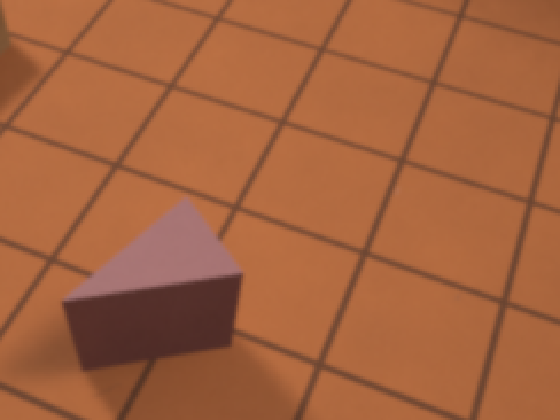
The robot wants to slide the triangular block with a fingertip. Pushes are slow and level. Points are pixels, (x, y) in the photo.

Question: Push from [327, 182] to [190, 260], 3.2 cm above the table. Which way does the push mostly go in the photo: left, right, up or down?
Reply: left

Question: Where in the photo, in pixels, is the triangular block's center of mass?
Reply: [166, 296]

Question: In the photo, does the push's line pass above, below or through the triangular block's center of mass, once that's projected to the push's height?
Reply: Through it

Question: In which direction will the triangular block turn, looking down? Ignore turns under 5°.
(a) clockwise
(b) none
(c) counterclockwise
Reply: b
